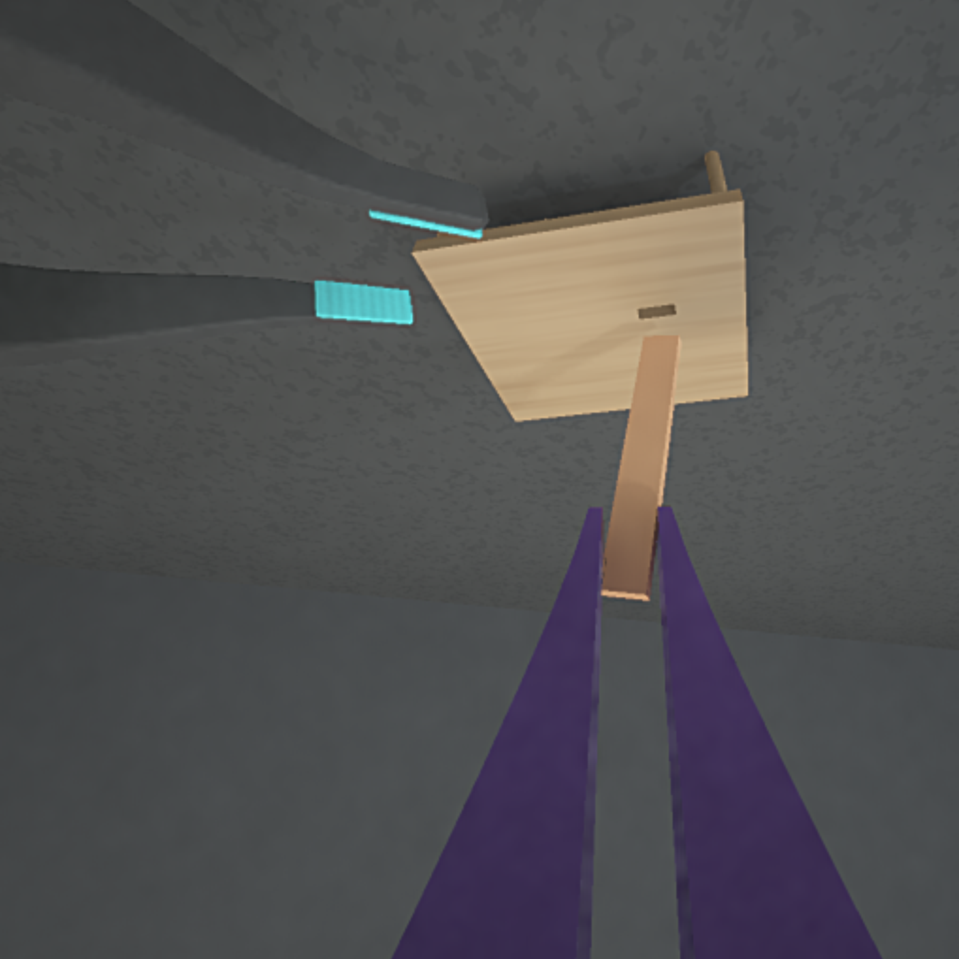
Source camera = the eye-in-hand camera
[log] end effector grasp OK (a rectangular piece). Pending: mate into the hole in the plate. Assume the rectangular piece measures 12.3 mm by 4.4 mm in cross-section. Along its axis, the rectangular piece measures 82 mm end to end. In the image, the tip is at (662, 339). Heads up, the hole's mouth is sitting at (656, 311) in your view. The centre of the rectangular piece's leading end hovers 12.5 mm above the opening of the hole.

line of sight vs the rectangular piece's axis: 51 degrees
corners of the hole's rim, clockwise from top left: (636, 308), (674, 303), (676, 314), (639, 319)
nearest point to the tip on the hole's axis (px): (658, 338)
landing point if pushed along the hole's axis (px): (660, 313)
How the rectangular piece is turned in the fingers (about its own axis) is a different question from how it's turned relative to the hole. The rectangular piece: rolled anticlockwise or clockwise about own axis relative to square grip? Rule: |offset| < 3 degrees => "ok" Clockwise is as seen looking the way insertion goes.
anticlockwise
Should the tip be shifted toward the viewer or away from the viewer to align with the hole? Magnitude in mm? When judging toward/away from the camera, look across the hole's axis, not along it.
1.0 mm toward
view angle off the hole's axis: 46 degrees
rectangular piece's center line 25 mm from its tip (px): (653, 400)
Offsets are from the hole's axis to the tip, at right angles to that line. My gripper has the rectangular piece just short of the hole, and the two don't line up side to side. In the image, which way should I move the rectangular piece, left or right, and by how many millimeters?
Left, 1.4 mm
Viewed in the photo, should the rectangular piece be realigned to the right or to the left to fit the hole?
Left
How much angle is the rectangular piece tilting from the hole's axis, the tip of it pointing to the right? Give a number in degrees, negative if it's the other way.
10
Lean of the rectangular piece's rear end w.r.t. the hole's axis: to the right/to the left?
left
